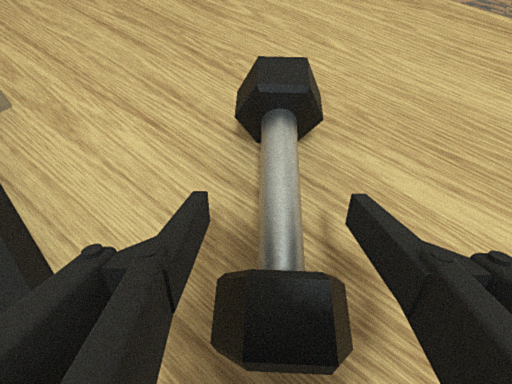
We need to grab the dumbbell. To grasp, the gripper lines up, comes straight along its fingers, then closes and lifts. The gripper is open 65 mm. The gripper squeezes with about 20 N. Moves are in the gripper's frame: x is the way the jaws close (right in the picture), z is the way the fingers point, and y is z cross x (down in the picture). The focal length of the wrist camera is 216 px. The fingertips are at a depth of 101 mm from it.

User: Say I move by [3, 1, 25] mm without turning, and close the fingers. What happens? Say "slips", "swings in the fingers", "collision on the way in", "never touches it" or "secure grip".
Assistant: secure grip

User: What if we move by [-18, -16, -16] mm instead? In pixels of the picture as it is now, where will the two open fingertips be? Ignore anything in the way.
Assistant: [147, 189] and [322, 192]

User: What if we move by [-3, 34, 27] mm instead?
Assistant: [217, 233] and [318, 234]

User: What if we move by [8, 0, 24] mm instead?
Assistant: [232, 187] and [347, 189]

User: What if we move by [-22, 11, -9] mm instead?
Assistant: [157, 237] and [301, 240]

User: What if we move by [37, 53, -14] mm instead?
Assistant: [284, 314] and [412, 316]

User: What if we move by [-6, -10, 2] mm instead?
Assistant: [195, 186] and [338, 188]

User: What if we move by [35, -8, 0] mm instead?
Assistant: [285, 192] and [429, 194]
